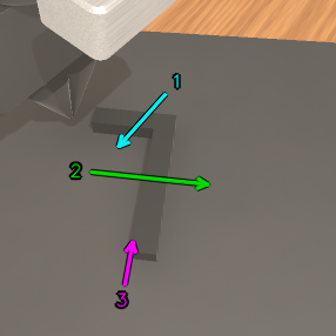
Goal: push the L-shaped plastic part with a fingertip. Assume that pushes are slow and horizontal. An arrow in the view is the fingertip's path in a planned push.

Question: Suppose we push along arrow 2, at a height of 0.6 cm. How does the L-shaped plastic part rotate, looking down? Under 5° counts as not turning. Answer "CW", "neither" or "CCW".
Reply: CCW
